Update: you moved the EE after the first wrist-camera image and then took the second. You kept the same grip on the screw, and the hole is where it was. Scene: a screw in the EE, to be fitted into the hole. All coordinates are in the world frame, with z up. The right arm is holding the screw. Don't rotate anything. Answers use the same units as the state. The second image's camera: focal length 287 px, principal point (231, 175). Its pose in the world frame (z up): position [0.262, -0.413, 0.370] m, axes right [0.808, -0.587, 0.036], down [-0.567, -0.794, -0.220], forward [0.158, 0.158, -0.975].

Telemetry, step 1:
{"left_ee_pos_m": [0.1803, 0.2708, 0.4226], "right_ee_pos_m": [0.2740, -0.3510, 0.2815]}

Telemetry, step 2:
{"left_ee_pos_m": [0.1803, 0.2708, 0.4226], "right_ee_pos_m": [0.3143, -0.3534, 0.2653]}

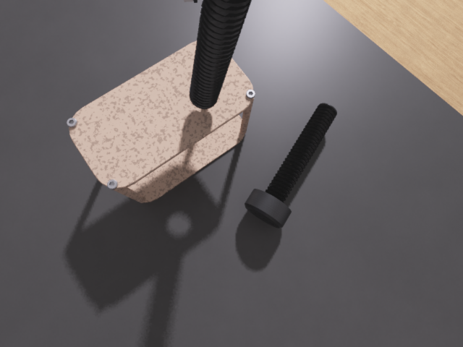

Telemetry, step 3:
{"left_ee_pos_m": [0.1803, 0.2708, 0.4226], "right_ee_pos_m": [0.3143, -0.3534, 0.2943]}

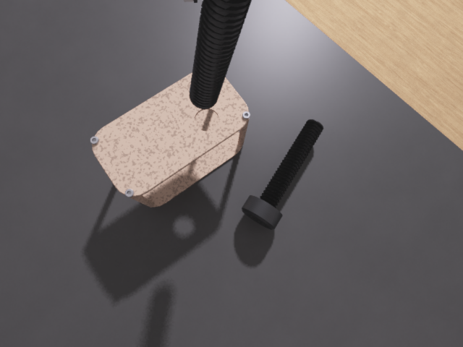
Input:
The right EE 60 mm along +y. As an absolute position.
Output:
[0.3143, -0.2934, 0.2943]
